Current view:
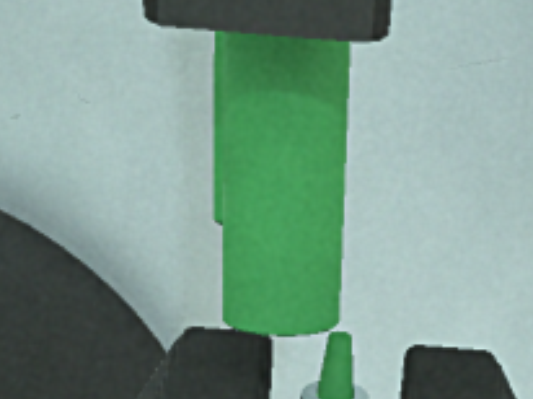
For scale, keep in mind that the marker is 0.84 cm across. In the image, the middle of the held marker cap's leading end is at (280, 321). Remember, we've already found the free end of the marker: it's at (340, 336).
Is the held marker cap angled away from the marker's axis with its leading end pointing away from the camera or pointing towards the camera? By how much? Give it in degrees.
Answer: towards, 11°
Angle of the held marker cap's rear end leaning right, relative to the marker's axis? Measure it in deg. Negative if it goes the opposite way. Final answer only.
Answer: -2
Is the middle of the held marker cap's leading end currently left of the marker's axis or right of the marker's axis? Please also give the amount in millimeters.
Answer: left, 6.4 mm
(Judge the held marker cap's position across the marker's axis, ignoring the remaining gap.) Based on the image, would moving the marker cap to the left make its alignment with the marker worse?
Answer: Yes
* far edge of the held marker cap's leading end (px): (283, 308)
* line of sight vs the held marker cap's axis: 76°
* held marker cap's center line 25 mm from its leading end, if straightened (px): (293, 87)
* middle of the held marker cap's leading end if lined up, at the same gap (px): (340, 325)
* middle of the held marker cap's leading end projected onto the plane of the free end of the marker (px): (280, 332)
